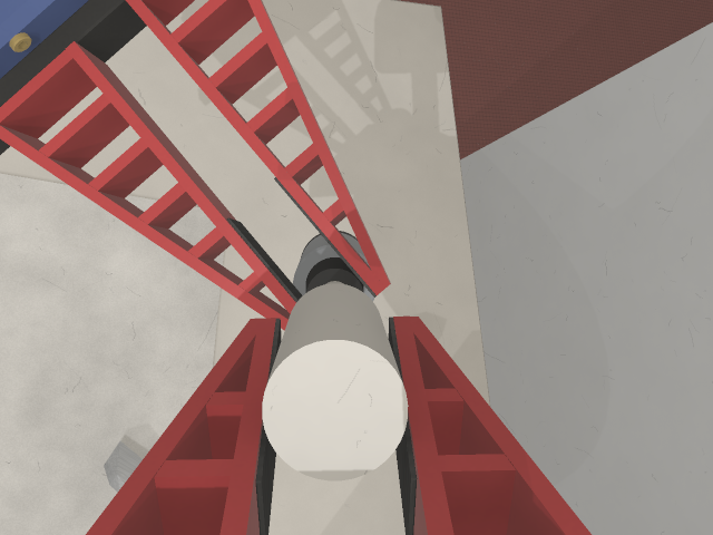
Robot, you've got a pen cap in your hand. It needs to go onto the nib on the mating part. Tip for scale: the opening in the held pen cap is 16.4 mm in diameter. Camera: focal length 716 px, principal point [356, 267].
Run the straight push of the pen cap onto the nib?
Yes. It's lined up and straight, so slide it straight on.
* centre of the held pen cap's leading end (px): [335, 330]
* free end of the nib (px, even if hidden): [335, 305]
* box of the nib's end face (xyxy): [324, 295, 345, 315]
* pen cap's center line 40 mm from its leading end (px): [335, 392]
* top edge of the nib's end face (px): [334, 295]
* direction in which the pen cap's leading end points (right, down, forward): [-0.03, -0.12, 0.99]
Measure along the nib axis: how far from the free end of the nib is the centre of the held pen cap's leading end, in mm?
Hard to tell when looking along the axis: probably 19 to 36 mm. A side view would settle it.
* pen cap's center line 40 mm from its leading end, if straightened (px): [335, 393]
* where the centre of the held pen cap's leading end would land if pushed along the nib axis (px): [335, 306]
